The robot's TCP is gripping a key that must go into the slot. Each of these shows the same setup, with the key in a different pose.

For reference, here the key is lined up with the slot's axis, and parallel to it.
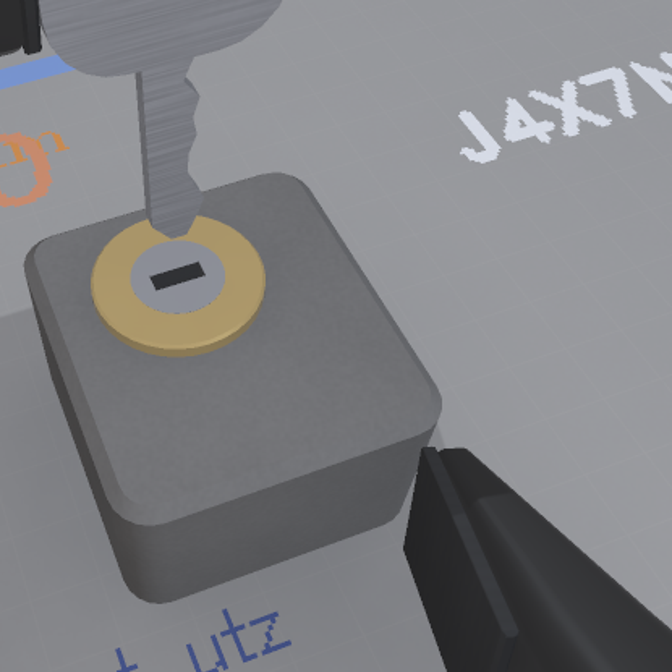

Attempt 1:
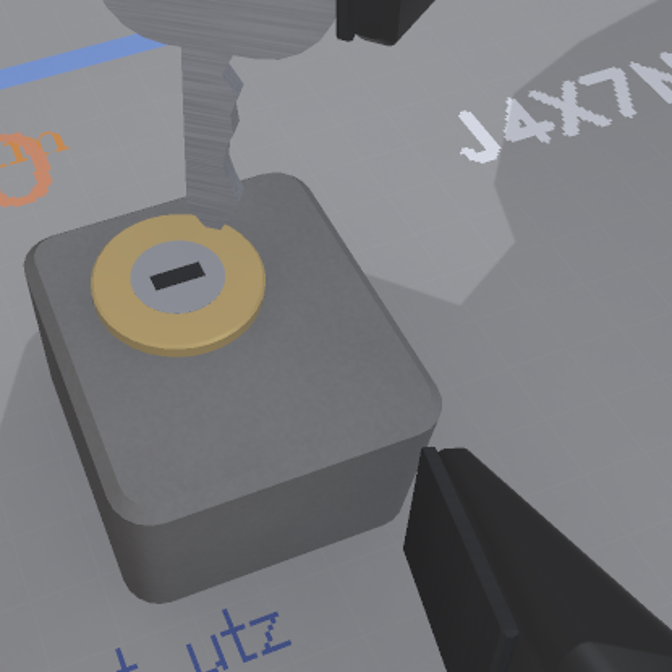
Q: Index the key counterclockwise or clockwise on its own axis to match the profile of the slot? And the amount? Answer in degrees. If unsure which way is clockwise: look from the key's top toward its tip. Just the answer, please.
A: counterclockwise, 39°

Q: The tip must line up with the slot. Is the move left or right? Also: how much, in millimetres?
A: left, 5 mm

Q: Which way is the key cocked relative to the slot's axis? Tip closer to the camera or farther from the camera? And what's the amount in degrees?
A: closer, 1°

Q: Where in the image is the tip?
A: [215, 222]

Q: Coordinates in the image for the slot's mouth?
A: [177, 276]

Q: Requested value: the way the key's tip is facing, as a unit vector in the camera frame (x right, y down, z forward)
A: [0.06, 0.57, 0.82]

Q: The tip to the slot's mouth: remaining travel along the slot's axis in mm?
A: 8 mm

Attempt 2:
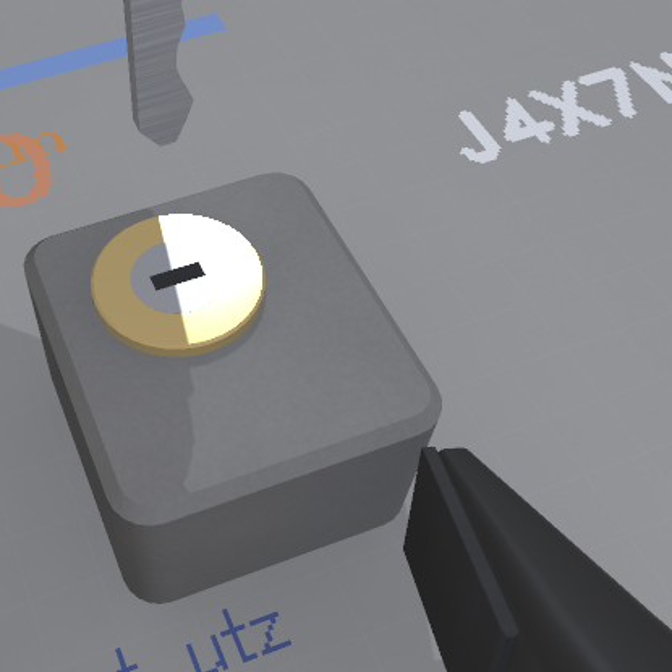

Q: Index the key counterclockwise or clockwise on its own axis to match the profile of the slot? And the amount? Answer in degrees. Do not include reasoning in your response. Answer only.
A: 0°

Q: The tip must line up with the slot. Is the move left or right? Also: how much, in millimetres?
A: right, 1 mm

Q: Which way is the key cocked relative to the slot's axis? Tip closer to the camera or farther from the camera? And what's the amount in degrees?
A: farther, 1°

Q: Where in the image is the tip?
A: [164, 137]

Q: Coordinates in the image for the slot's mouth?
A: [177, 276]

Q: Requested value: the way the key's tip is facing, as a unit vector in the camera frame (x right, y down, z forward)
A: [0.04, 0.54, 0.84]

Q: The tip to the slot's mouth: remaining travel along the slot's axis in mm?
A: 19 mm

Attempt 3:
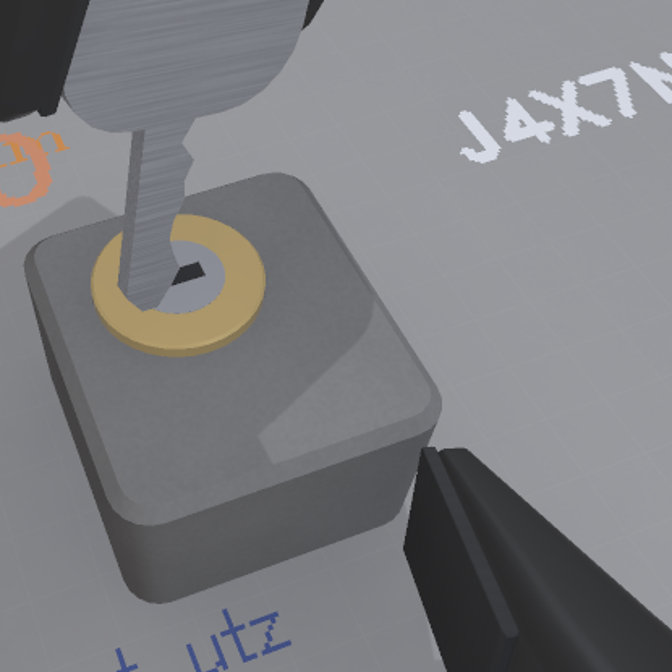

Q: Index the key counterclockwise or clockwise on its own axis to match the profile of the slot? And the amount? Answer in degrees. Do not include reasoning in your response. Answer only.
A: clockwise, 8°

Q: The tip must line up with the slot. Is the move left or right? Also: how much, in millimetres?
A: right, 4 mm

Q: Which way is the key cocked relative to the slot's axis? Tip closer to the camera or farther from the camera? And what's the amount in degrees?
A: closer, 7°

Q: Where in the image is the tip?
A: [145, 302]

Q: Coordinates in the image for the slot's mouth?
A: [177, 276]

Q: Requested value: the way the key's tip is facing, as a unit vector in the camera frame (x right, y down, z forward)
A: [-0.10, 0.65, 0.76]

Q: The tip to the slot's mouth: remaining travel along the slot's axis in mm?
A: 8 mm

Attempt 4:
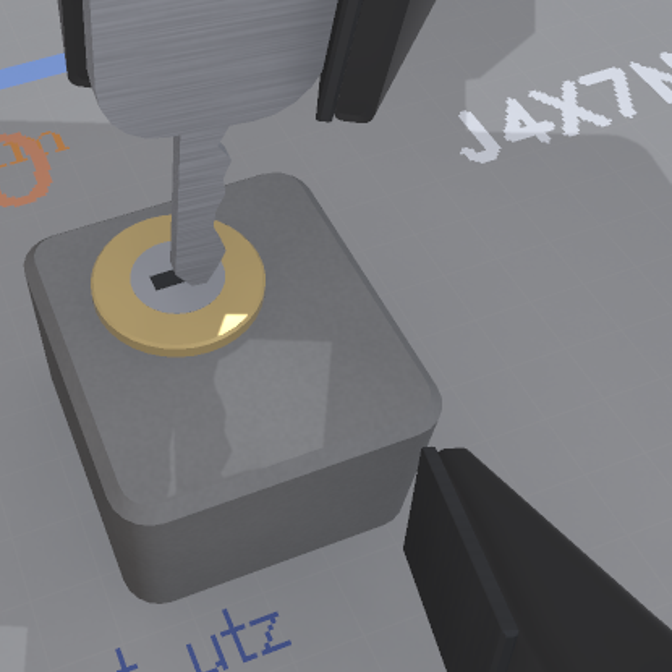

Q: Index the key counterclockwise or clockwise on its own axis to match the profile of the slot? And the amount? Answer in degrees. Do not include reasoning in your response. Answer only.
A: counterclockwise, 3°

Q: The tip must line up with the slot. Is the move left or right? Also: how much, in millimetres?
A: left, 3 mm

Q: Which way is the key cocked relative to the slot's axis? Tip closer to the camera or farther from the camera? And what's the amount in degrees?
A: closer, 1°

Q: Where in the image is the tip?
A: [196, 277]

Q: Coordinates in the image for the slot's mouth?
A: [177, 276]

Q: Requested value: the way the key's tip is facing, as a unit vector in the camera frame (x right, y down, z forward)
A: [0.00, 0.56, 0.83]

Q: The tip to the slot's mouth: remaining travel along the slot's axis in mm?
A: 0 mm

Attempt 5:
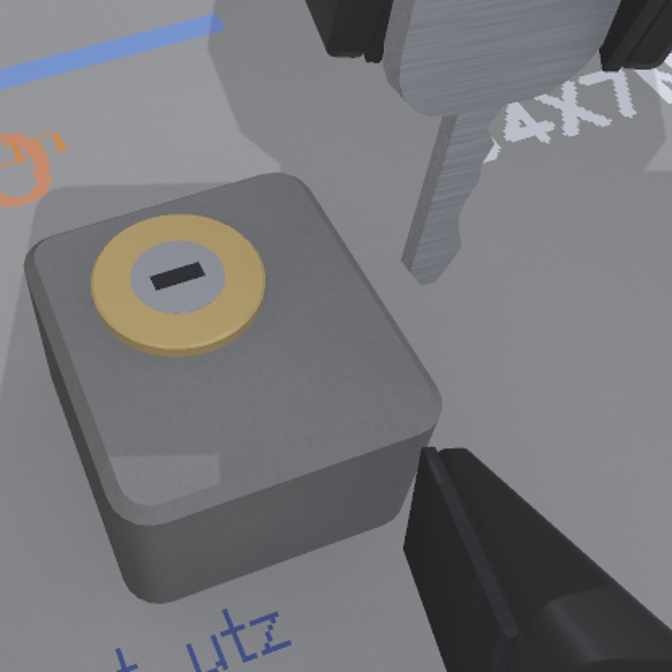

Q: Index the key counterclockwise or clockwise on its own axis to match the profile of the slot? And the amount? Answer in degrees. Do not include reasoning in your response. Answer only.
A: 0°

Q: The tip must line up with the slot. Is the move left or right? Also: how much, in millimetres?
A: left, 32 mm

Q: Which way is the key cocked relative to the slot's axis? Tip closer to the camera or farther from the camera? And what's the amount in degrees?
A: closer, 8°

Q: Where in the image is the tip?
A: [423, 278]

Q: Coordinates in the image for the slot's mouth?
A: [177, 276]

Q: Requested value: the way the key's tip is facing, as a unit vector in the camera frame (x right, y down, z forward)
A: [-0.01, 0.65, 0.76]

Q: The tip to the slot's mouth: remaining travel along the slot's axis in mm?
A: 1 mm

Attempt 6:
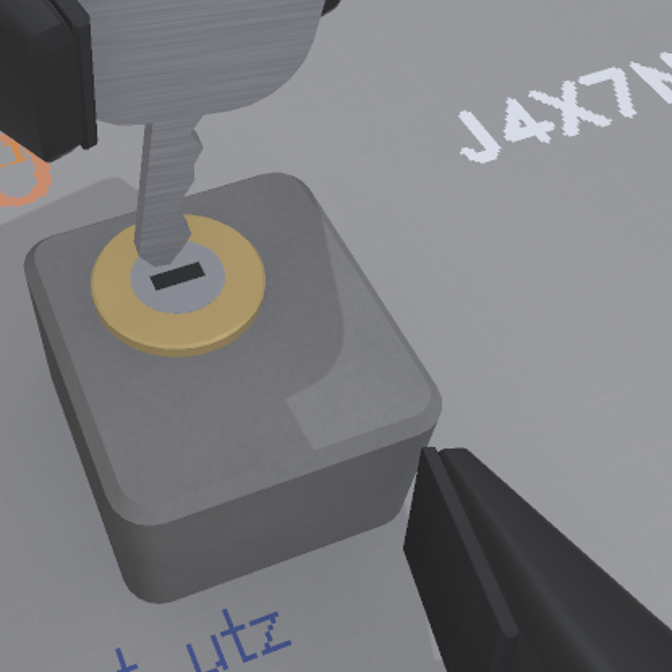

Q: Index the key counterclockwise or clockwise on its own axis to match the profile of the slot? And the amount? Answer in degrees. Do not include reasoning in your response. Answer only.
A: counterclockwise, 3°

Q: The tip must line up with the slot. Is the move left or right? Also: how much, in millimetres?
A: right, 2 mm

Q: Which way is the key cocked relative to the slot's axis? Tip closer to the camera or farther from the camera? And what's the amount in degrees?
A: farther, 4°

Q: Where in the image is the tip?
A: [159, 258]

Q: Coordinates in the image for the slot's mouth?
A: [177, 276]

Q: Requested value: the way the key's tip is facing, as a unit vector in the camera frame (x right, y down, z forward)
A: [-0.08, 0.49, 0.87]

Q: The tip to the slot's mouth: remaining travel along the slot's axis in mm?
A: 4 mm

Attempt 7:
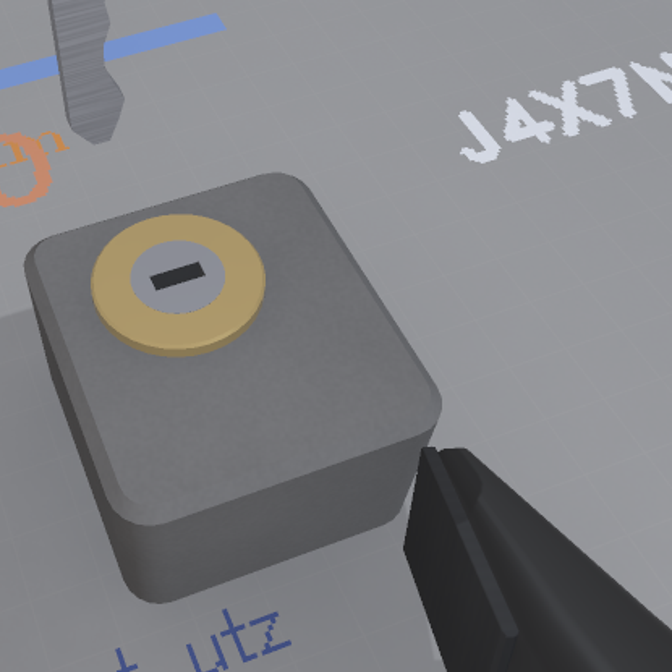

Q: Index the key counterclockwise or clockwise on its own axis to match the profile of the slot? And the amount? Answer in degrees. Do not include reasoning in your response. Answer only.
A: 0°

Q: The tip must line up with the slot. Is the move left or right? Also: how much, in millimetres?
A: right, 9 mm

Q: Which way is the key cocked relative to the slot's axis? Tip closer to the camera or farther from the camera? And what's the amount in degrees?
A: 0°

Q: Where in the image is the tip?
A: [99, 136]

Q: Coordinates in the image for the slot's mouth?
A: [177, 276]

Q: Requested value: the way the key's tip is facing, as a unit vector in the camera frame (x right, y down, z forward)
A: [0.05, 0.55, 0.84]

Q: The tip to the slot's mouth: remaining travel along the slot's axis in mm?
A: 19 mm
